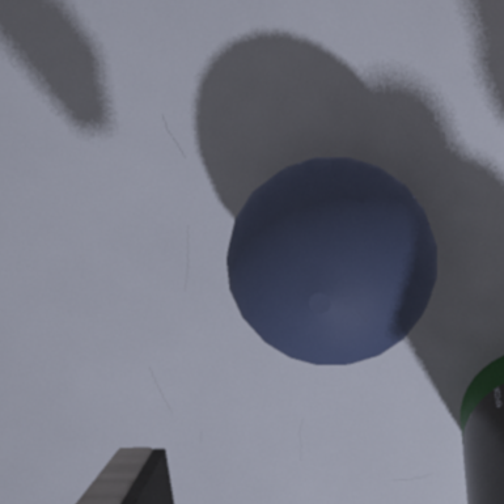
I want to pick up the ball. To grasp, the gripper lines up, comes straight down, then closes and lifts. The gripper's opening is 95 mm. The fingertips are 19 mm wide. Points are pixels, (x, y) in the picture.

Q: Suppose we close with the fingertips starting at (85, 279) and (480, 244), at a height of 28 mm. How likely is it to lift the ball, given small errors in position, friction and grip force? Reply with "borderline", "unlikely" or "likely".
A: likely
